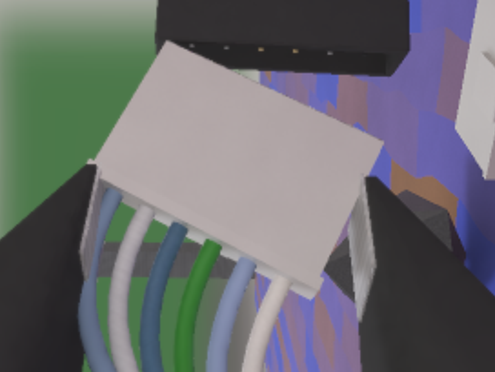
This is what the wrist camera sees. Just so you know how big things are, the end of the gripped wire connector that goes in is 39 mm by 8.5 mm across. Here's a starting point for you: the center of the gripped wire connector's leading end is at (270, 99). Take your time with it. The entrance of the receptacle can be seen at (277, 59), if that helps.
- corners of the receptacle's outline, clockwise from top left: (163, 42), (399, 54), (385, 74), (165, 63)
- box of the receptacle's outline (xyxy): [163, 42, 399, 74]
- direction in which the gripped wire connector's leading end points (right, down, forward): [0.48, -0.84, 0.27]
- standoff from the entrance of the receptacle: 8 mm
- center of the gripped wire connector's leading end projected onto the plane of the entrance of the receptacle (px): (271, 52)
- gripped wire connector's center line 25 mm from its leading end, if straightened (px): (266, 247)
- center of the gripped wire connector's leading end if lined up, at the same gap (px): (276, 105)

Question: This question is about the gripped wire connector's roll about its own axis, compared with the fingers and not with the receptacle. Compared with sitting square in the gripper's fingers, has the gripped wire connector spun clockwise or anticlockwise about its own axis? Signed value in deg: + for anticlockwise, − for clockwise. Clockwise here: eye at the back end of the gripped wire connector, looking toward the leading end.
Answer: -1

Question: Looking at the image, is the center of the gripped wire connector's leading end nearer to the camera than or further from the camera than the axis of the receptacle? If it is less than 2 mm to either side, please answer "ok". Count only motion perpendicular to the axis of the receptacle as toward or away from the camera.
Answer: nearer

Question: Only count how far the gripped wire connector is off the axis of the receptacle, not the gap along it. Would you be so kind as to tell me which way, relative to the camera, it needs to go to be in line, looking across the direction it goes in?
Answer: Away from the camera

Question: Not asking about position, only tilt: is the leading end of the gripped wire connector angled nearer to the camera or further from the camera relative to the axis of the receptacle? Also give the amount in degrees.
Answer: further, 6 deg

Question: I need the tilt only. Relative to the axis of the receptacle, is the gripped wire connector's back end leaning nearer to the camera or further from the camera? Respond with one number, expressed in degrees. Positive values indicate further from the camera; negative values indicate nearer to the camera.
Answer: -6

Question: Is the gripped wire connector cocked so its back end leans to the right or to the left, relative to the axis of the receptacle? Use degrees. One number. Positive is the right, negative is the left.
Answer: -25

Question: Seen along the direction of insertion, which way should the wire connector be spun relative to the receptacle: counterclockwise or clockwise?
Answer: It should be spun clockwise.

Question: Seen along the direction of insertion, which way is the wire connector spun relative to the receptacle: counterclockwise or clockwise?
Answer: It's spun counterclockwise.
